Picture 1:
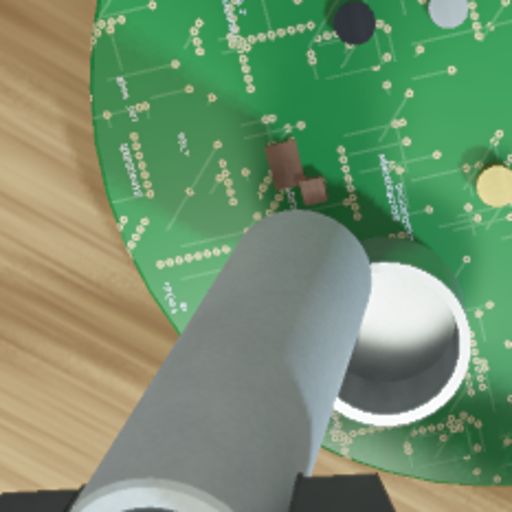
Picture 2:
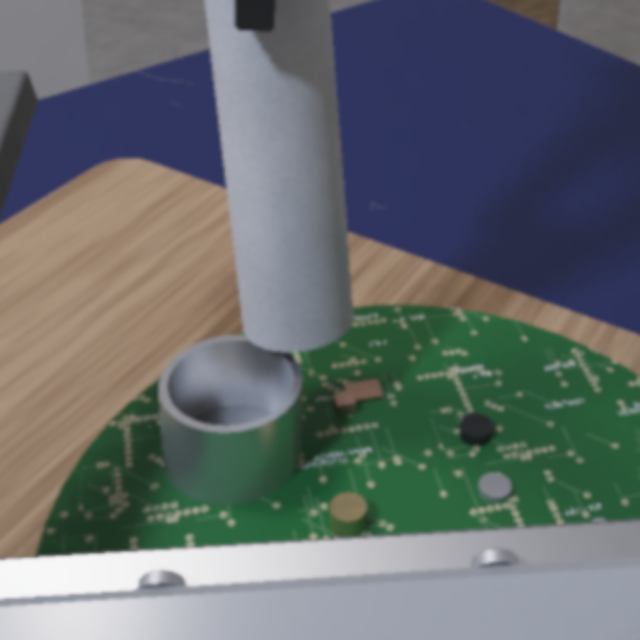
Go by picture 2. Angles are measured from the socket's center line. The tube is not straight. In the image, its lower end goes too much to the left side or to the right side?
right

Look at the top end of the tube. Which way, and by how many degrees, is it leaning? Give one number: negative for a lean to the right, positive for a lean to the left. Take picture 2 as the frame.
+5°

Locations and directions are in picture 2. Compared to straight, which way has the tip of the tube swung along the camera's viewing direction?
Toward the camera

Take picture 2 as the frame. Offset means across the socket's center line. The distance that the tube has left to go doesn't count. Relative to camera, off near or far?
Far

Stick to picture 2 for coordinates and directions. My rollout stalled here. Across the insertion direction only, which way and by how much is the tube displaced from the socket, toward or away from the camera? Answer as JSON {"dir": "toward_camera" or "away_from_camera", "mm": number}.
{"dir": "away_from_camera", "mm": 10.5}

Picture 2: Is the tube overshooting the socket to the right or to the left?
right

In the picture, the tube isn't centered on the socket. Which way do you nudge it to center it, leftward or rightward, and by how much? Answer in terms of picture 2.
Leftward, 11.7 mm
